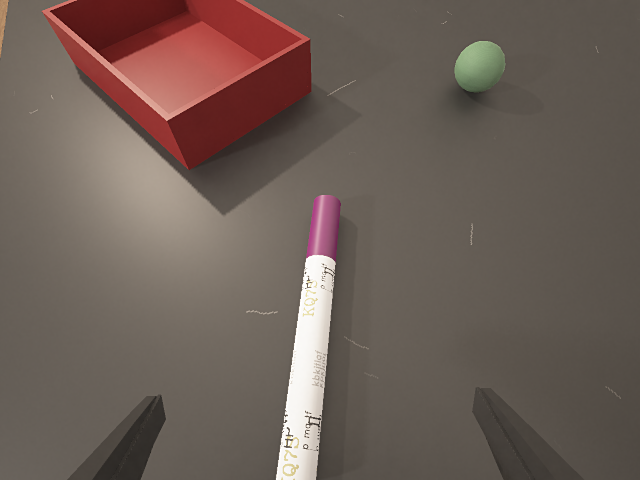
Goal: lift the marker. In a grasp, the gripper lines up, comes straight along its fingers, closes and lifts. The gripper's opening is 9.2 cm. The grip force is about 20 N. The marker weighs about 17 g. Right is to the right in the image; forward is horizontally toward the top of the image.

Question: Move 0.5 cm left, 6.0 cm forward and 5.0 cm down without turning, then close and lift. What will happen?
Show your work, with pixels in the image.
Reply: Open fingertips: (217, 288) and (403, 284)
Their height above the table: 1.6 cm
Way in: clear.
The fingers overlap it by 0.5 cm from their tips.
They meet a corner or a slope.
That's too steep for friction to hold.
Answer: It slips out of the fingers as they lift.
